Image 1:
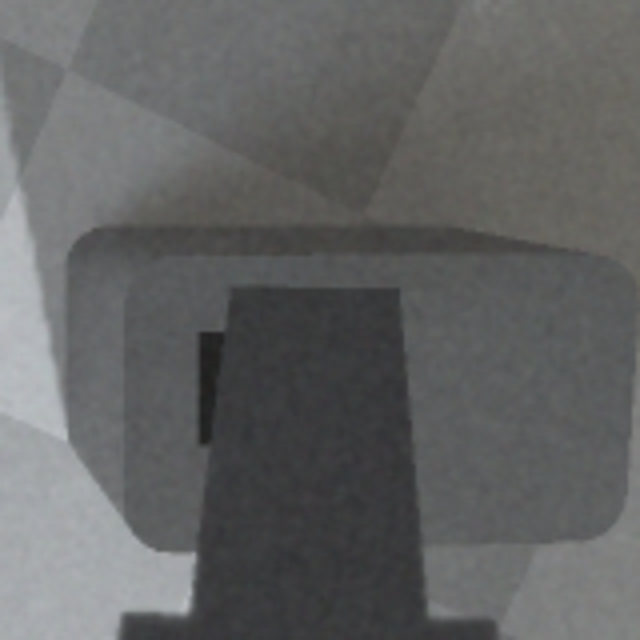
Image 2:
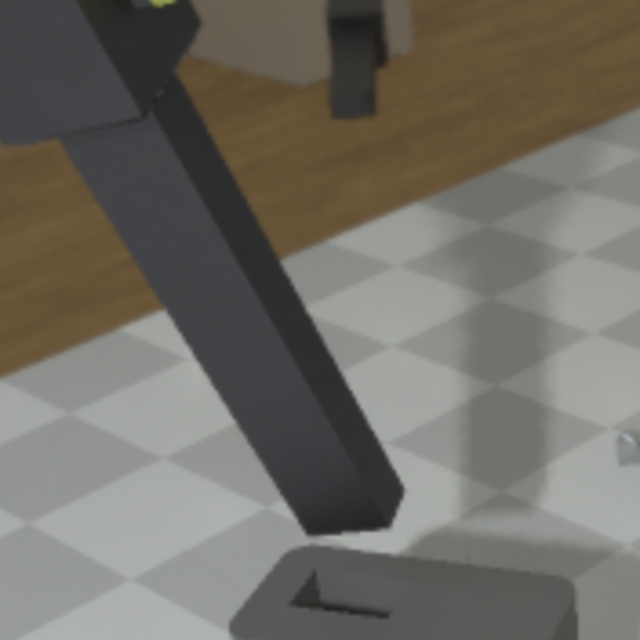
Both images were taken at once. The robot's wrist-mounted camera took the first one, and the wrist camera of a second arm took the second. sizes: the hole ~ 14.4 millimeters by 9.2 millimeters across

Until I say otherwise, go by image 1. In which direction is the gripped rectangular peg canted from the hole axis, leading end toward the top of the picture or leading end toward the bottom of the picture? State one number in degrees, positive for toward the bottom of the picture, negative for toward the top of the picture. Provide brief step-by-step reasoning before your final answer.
Leading end at (313, 331)
30 mm back along its center line: (310, 493)
If it were straight, that would be at (421, 380)
The difference has a component of 114.0 px toward the bottom of the picture
At about 15.81 px/mm, that's 114.0 / 15.81 = 7.2 mm
Its back end leans asin(7.2 / 30) = 14° that way, so its leading end points toward the top of the picture
Answer: -14
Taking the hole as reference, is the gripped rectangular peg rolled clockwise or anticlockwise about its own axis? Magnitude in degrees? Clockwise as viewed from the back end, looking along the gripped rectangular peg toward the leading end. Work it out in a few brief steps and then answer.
Across its leading end, its midline runs from (241, 330) to (387, 331)
Matched to the hole, that would run from (241, 328) to (387, 334)
So it's rolled about 2° anticlockwise
Answer: 2° anticlockwise
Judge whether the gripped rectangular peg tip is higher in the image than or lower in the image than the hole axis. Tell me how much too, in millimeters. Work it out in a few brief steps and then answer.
Leading end at (313, 331), hole at (285, 388)
Gap along the axis ≈ 8.7 mm
Pushed straight in, it lands at (289, 319)
Its miss has a component of 68.2 px toward the top of the picture
Scale that way ≈ 12.51 px/mm
Offset = 68.2 / 12.51 = 5.5 mm
Answer: 5.5 mm higher
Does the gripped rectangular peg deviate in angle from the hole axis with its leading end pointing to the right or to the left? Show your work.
Leading end at (313, 331)
30 mm back along its center line: (310, 493)
If it were straight, that would be at (421, 380)
The difference has a component of 102.2 px to the left
At about 15.44 px/mm, that's 102.2 / 15.44 = 6.6 mm
Its back end leans asin(6.6 / 30) = 13° that way, so its leading end points to the right
Answer: Right
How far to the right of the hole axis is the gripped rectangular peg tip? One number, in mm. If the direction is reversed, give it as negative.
0.3
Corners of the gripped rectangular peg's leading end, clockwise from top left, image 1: (241, 292), (388, 294), (385, 368), (240, 366)
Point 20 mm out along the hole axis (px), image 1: (344, 424)
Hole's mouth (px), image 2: (350, 593)
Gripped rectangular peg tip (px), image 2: (359, 517)
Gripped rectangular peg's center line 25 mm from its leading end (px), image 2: (273, 371)
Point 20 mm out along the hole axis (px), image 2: (329, 462)
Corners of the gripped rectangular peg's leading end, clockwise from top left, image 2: (329, 505), (401, 498), (389, 529), (316, 536)
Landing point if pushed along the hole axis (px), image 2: (367, 572)
